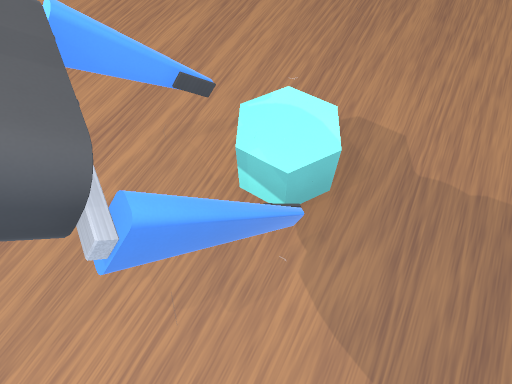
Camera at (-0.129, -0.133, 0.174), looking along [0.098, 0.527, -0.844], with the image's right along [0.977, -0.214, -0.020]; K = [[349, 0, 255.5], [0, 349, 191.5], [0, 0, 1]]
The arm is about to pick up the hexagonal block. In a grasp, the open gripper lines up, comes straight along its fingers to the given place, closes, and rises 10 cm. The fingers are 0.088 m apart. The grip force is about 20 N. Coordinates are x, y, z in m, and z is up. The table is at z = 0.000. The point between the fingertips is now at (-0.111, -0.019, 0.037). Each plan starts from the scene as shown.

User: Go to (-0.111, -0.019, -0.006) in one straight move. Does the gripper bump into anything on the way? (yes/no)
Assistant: yes

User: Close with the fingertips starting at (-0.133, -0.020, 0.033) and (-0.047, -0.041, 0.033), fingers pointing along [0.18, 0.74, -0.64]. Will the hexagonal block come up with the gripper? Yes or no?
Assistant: No

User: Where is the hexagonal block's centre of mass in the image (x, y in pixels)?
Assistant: (286, 148)

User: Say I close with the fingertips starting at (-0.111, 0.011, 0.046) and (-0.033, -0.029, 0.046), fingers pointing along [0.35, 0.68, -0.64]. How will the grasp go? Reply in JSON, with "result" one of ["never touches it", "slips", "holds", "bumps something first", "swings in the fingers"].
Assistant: {"result": "never touches it"}

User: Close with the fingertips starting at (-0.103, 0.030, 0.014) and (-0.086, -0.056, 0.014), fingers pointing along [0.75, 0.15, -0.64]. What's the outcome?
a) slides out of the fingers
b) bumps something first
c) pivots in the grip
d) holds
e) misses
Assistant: d

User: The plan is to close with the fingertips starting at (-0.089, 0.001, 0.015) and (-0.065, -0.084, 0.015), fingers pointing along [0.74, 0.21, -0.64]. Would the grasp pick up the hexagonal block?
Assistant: No
